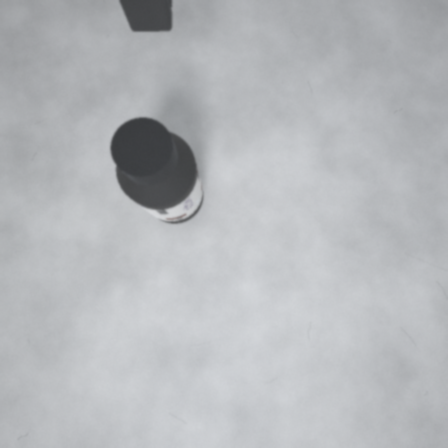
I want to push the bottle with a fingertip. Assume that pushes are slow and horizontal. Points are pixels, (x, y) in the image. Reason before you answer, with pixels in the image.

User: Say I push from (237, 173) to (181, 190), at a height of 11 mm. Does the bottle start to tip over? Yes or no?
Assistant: Center of mass: (164, 180)
The push is 11 mm up, and the edge of the base is 22 mm past the center of mass.
Tipping takes table friction over about 2.0, and most tables have less.
Answer: No
